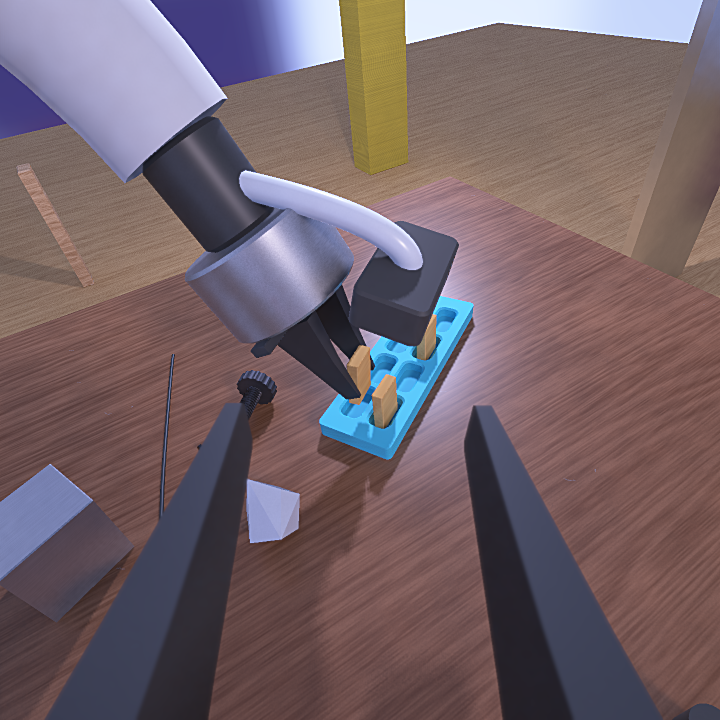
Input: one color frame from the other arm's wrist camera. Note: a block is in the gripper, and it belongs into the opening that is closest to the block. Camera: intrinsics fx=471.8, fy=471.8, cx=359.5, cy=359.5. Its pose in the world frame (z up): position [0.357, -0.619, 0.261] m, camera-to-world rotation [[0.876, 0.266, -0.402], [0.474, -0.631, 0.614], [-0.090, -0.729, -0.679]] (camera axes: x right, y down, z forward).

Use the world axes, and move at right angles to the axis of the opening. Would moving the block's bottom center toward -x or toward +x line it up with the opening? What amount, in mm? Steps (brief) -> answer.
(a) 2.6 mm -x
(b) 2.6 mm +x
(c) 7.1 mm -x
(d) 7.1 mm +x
Move to the right ≈ -2.0 mm, along [0.83, 0.56, 0.00]
Move away from the viewer ≈ 9.8 mm, along [-0.56, 0.83, 0.00]
x: -2.0 × 0.83 + 9.8 × -0.56 = -7.1 mm
Answer: c
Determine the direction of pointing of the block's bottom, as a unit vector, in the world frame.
[-0.02, -0.09, -1.00]
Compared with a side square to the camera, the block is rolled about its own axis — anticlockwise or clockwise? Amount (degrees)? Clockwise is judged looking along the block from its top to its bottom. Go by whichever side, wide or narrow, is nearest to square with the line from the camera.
Clockwise, 23°
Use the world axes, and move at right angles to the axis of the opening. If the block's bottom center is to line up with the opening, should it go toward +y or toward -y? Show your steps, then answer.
Move to the right ≈ -2.0 mm, along [0.83, 0.56, 0.00]
Move away from the viewer ≈ 9.8 mm, along [-0.56, 0.83, 0.00]
y: -2.0 × 0.56 + 9.8 × 0.83 = 7.0 mm
Answer: +y
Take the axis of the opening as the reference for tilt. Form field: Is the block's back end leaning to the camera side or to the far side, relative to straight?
The back end leans 4° to the far side.
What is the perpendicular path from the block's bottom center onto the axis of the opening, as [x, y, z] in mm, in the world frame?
[-7.1, 7.0, 0.0]
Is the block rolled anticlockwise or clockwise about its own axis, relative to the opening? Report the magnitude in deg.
Anticlockwise, 7°
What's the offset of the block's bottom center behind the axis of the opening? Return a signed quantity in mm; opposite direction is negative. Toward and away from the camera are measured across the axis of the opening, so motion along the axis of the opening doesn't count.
-9.8
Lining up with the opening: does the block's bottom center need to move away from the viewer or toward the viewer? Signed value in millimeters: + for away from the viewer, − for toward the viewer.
9.8
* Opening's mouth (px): [358, 400]
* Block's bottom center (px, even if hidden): [360, 393]
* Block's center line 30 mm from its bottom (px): [358, 358]
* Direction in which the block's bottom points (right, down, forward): [0.03, 0.78, 0.63]
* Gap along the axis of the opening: 17.2 mm
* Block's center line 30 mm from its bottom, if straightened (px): [355, 360]
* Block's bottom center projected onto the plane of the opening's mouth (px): [362, 410]
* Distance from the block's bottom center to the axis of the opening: 10.0 mm
